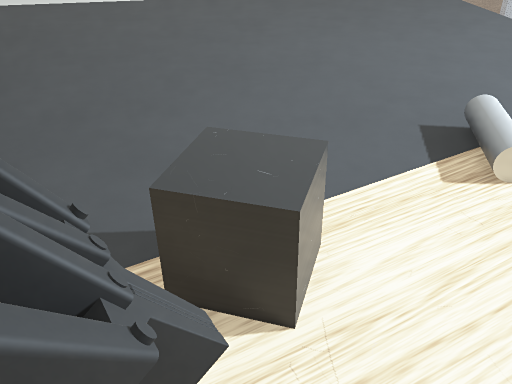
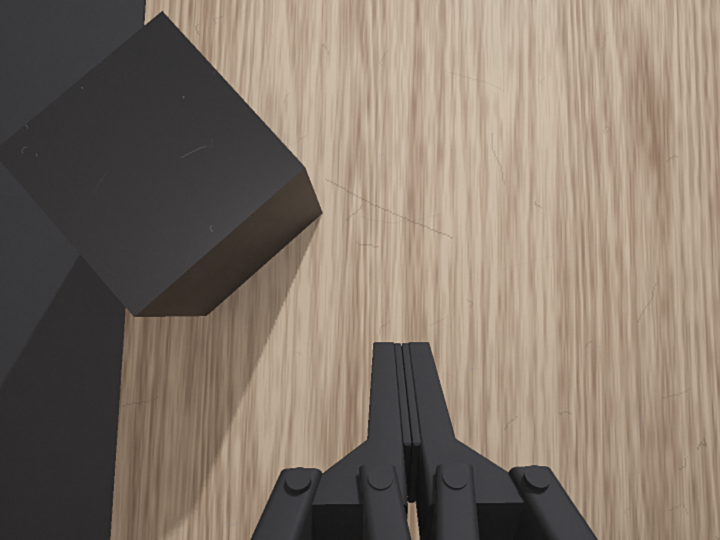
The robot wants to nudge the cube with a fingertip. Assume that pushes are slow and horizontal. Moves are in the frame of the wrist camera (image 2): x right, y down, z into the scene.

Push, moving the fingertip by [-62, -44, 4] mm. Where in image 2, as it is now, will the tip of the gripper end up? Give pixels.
[174, 208]

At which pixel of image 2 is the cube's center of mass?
[188, 188]

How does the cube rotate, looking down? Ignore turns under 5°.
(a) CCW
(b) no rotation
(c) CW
c
